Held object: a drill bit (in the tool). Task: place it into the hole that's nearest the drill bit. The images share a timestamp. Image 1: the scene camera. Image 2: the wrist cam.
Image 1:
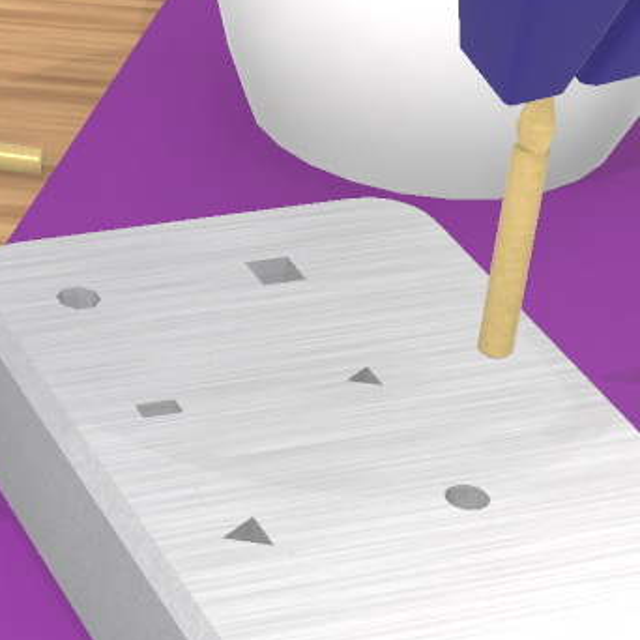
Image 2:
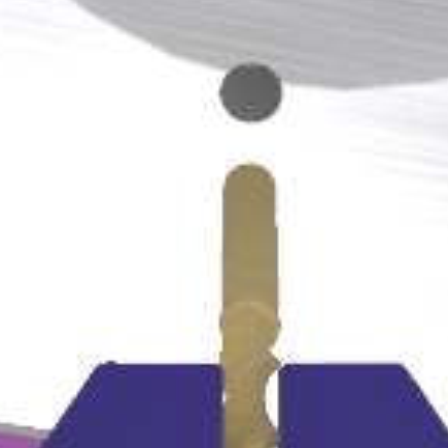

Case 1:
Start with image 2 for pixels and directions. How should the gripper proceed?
It's lined up and straight, so slide it straight in.
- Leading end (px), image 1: (494, 351)
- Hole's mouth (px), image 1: (467, 497)
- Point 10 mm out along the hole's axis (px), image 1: (482, 412)
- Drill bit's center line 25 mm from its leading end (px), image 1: (537, 116)
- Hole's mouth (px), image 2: (251, 93)
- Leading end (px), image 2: (249, 186)
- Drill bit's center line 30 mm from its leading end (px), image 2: (250, 395)
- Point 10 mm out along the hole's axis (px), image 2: (251, 143)
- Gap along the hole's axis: 17 mm
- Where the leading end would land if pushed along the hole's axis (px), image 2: (250, 95)
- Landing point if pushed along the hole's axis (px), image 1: (467, 498)
